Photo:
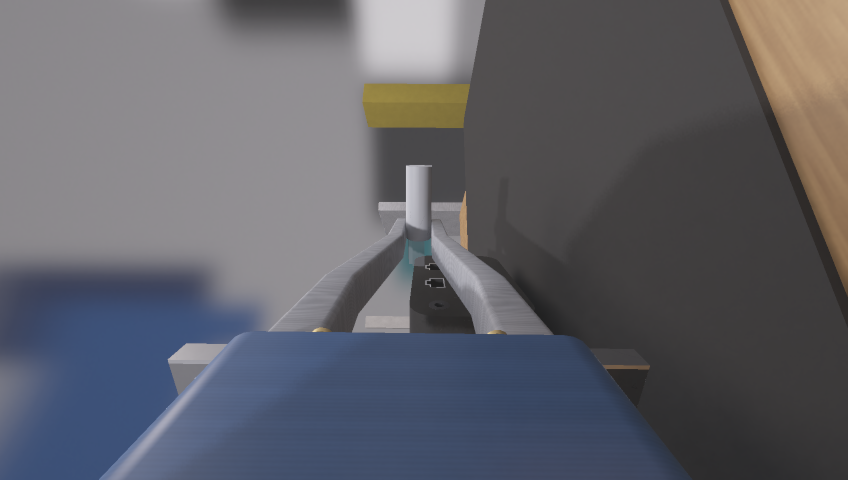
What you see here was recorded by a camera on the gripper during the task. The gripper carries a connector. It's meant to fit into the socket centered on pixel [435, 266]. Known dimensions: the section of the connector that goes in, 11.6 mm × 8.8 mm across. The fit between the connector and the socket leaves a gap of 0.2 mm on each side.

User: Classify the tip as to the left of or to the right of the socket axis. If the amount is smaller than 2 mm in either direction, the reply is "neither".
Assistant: left
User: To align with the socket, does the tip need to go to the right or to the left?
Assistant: right
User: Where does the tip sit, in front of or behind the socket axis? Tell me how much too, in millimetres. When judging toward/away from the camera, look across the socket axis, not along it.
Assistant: in front, 16 mm
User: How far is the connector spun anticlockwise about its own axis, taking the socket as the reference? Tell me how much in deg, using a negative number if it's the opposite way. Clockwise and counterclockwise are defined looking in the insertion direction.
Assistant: 0
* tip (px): (418, 262)
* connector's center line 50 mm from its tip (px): (419, 173)
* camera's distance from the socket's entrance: 19.1 cm
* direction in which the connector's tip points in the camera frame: [-0.01, 0.96, 0.28]
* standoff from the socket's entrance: 7 mm
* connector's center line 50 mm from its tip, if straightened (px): (419, 173)
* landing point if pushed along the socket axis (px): (418, 275)
